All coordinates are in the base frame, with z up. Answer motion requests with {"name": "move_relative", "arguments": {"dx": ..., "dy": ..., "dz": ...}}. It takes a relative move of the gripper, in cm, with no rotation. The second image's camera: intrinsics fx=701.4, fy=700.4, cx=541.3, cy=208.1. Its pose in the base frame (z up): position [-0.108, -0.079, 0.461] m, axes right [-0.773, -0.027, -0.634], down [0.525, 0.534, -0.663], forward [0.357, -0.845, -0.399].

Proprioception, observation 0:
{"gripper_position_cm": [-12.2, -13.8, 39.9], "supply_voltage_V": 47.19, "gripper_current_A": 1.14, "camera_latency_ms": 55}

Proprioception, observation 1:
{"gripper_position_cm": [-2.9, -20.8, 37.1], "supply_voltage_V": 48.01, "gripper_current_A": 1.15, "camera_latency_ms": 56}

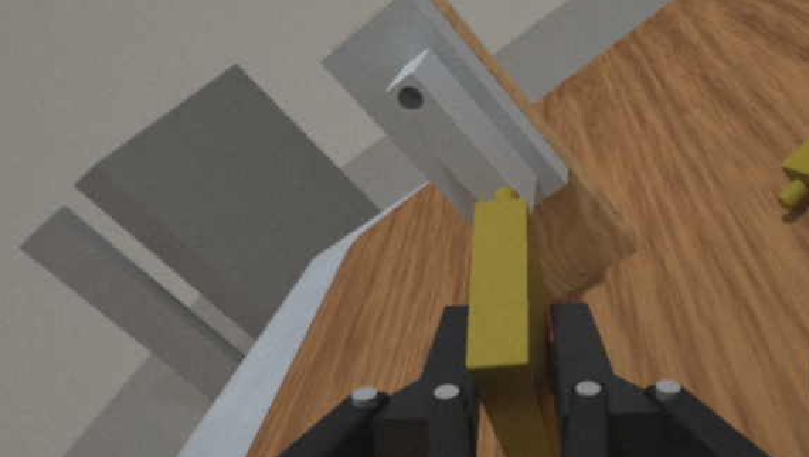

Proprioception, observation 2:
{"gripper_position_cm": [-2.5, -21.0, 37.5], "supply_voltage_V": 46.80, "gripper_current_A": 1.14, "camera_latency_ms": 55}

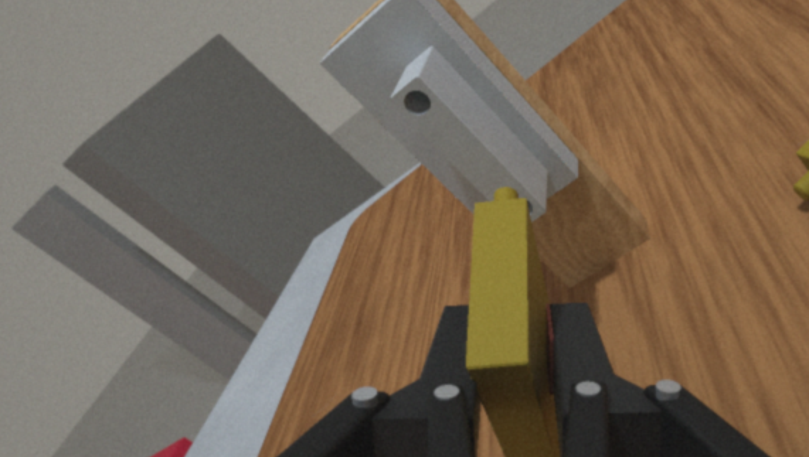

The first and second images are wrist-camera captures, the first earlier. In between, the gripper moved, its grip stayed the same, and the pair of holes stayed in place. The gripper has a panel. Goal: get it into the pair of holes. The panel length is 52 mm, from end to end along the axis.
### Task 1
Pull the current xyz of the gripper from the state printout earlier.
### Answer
[-2.5, -21.0, 37.5]
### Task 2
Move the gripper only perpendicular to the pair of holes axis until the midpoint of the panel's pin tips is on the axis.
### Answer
{"name": "move_relative", "arguments": {"dx": -0.1, "dy": 0.0, "dz": 2.3}}
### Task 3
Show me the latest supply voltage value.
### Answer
46.80 V
